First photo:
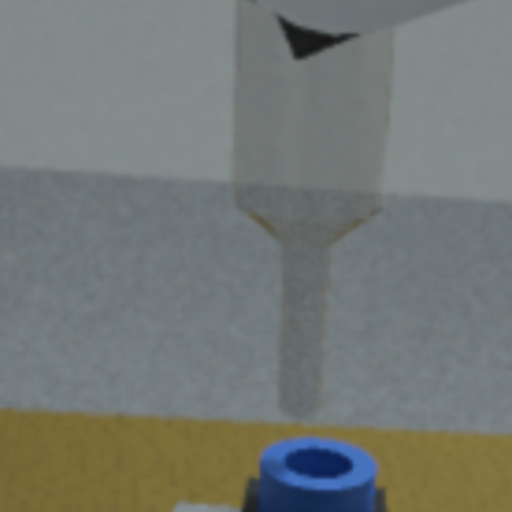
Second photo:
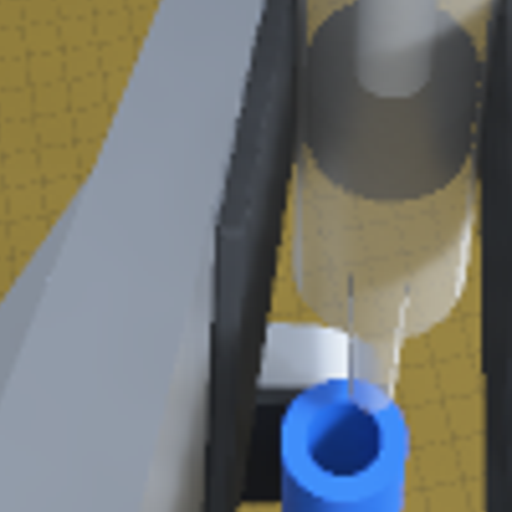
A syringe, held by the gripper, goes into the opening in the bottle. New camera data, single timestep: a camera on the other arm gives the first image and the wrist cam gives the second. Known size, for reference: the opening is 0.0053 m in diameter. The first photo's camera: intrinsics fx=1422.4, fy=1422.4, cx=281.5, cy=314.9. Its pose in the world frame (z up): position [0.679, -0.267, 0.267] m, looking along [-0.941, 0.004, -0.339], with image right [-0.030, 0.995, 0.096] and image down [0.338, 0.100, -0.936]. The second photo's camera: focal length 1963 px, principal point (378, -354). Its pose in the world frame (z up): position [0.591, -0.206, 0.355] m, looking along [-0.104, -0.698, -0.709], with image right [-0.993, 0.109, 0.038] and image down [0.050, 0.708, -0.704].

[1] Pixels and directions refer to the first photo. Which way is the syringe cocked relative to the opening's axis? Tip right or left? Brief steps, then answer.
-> Tip at (299, 410)
20 mm back along its center line: (310, 151)
If it were straight, that would be at (318, 152)
The difference has a component of 8.8 px left
At about 14.09 px/mm, that's 8.8 / 14.09 = 0.6 mm
Its back end leans asin(0.6 / 20) = 2° that way, so its tip points right
=> Right
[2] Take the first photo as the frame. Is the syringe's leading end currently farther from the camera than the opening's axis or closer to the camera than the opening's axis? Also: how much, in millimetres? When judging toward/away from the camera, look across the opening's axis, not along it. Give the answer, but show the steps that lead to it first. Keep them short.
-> The first photo: tip at (299, 410), opening at (318, 462)
The second photo: tip at (370, 389), opening at (344, 438)
Let g be the gap along the axis, d the offset away from the first photo's camera, and s the offset to the right in the first photo
s ≈ -1.7 mm
In the first photo it looks 3.8 mm out along the axis: 0.9 g + 0.43 d = 3.8
In the second photo it looks 1.7 mm across the axis (right is positive): 0.99 d + 0.12 s = 1.7
Solving: g = 3.3 mm, d = 1.9 mm
=> 1.9 mm farther
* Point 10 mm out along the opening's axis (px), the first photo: (328, 338)
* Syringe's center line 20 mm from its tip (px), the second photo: (381, 229)
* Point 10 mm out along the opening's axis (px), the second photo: (347, 370)
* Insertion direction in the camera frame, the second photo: [-0.03, 0.73, 0.69]
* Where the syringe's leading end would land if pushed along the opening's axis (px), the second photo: (369, 412)
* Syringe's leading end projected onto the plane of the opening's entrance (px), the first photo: (296, 450)
